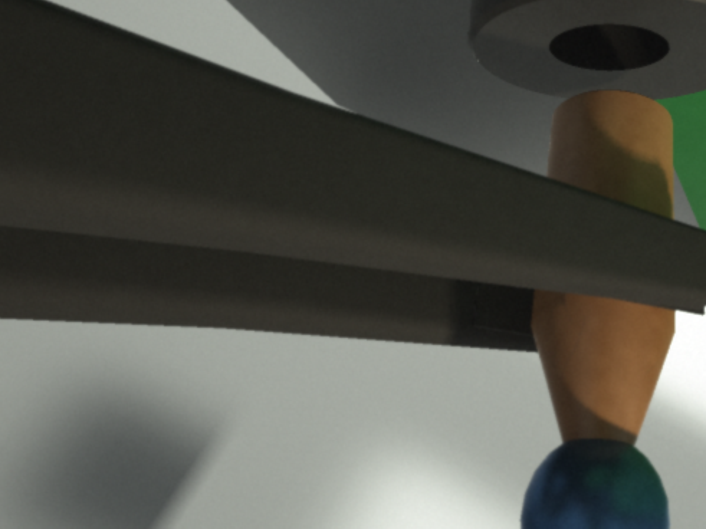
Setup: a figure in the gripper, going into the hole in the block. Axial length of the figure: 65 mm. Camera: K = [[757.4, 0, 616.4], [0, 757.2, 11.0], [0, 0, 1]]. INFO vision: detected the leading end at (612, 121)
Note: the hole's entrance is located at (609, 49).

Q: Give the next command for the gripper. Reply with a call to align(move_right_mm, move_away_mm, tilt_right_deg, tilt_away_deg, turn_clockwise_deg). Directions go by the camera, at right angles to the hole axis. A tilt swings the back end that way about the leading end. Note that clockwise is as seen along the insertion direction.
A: align(-0.5, -2.1, 2, 14, 0)
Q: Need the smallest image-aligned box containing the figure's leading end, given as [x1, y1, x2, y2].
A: [555, 89, 669, 149]
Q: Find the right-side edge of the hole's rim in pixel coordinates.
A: (669, 49)
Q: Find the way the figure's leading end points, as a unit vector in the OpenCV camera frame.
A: [0.03, -0.77, 0.63]
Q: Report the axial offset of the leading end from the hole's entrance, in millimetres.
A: 12 mm
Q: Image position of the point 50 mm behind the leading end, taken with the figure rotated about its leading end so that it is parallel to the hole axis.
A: (611, 468)
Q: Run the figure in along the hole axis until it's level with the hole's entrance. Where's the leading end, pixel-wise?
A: (612, 53)
